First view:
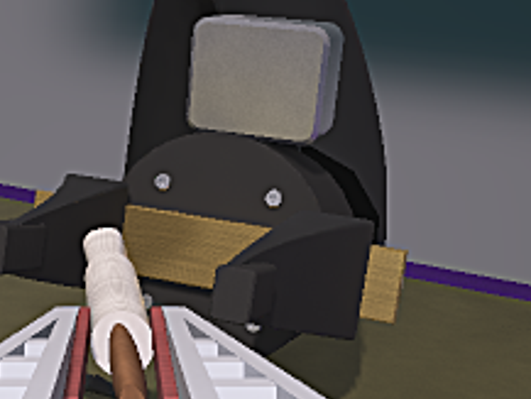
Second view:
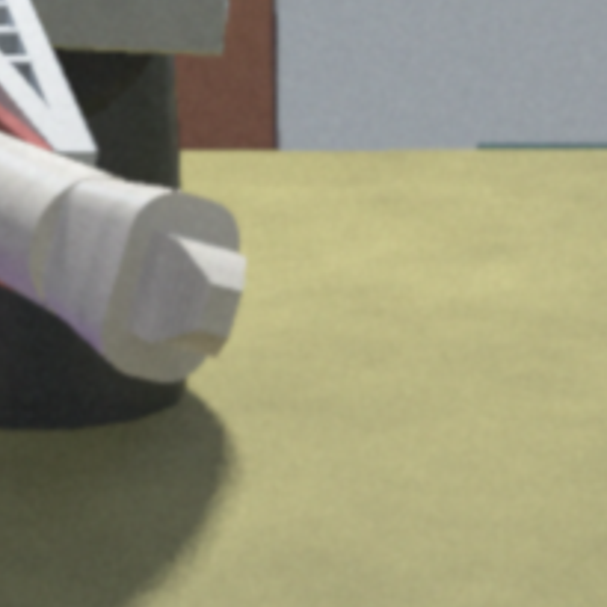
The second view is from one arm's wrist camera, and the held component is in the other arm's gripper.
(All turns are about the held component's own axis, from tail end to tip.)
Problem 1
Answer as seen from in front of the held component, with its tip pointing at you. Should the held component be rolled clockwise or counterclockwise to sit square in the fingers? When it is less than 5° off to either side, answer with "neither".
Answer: counterclockwise
